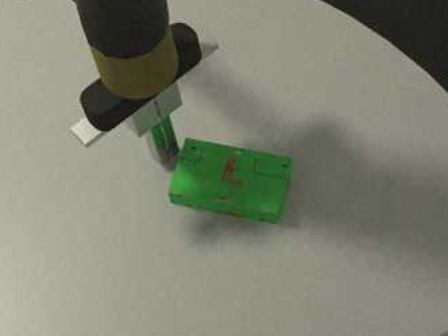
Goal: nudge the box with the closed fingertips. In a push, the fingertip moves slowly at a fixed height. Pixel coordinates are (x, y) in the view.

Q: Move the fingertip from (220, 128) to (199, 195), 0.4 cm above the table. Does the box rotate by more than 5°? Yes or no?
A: Yes
